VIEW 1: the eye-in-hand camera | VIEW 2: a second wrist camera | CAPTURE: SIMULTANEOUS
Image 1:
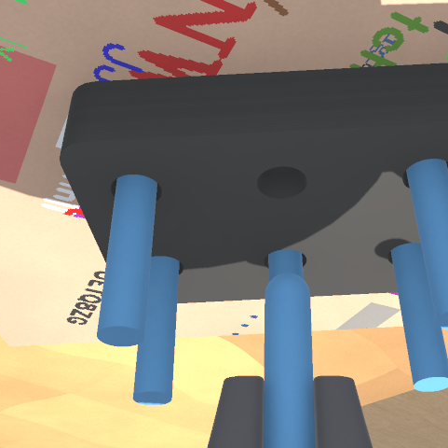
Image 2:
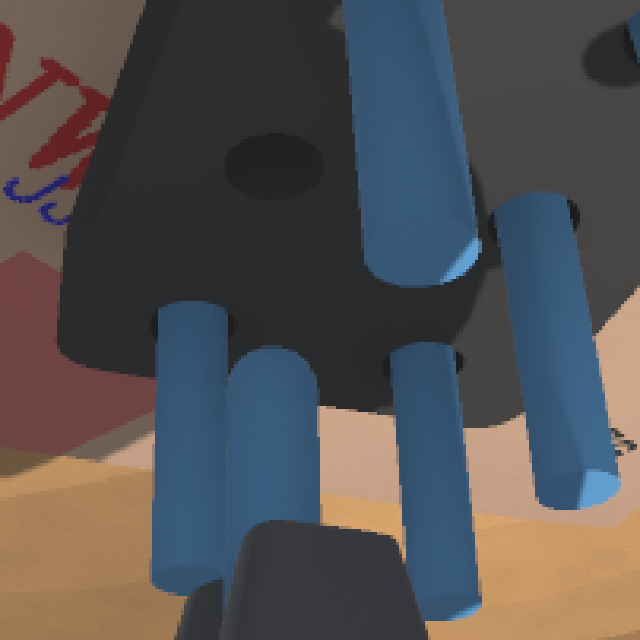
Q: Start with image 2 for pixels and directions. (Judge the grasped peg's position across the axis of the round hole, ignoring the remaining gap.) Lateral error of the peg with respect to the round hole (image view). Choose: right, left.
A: Left

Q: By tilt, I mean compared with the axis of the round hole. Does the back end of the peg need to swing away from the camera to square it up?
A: No

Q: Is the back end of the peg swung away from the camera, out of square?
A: Yes
